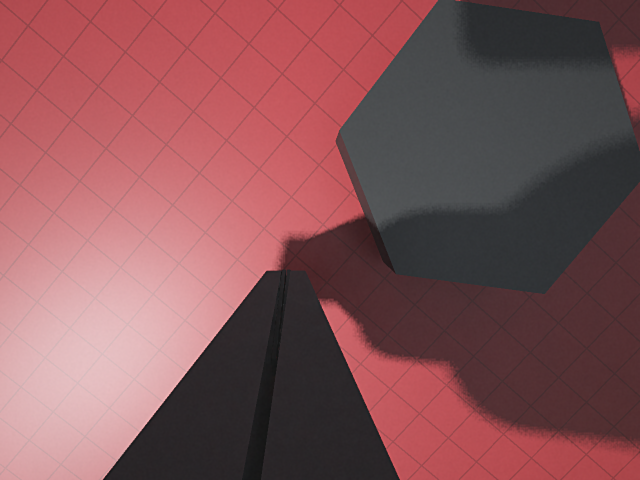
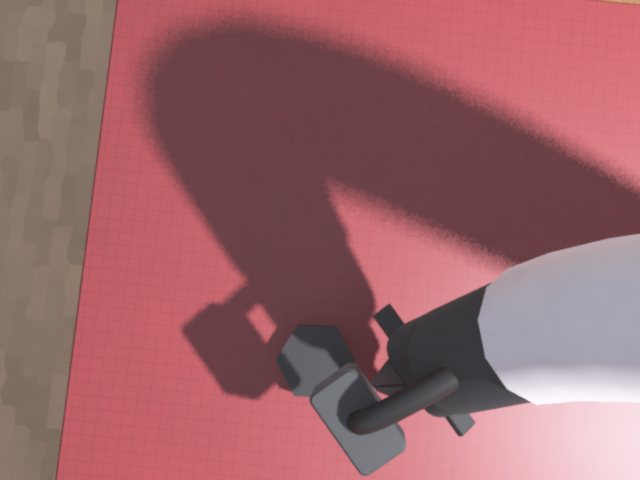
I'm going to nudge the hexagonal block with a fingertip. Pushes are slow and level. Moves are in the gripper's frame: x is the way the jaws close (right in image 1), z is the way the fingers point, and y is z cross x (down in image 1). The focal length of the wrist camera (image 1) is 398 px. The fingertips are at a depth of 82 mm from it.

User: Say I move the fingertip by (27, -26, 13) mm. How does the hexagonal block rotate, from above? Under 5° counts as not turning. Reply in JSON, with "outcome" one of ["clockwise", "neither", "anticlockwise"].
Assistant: {"outcome": "clockwise"}

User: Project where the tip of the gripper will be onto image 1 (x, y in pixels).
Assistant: (421, 132)

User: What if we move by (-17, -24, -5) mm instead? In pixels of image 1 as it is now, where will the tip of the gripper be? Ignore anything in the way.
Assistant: (171, 181)

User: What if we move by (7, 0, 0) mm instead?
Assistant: (322, 277)

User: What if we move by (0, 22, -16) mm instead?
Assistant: (286, 412)
